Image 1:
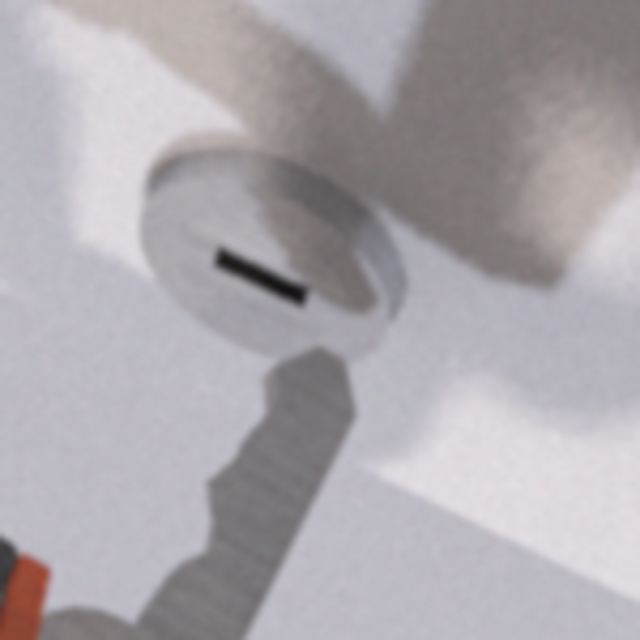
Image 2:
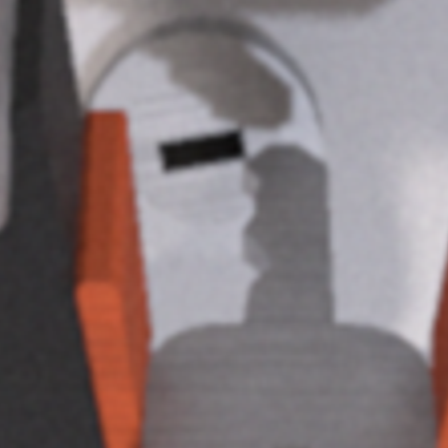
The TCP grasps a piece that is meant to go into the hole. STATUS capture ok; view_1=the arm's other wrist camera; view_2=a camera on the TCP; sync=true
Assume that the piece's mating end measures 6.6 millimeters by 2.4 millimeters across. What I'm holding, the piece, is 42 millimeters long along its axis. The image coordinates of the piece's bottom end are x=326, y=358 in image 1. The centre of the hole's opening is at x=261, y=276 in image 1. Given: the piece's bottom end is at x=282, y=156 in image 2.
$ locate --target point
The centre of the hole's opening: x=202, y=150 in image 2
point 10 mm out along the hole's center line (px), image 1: x=198, y=389
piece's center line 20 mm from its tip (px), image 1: x=195, y=614
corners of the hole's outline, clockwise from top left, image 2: x=155, y=142, x=242, y=127, x=248, y=158, x=163, y=173
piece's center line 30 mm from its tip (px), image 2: x=288, y=406
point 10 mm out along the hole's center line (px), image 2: x=197, y=213
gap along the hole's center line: 0.37 cm
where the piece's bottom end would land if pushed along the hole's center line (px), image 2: x=283, y=133
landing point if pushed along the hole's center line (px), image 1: x=348, y=316
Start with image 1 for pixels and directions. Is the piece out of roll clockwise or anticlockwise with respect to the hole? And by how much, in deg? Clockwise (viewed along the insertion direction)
clockwise, 11.7°
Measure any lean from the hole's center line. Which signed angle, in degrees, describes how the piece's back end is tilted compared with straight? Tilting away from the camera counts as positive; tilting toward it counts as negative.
+5.3°
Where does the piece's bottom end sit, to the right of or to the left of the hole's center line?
right
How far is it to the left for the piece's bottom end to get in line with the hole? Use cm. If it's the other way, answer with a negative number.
0.64
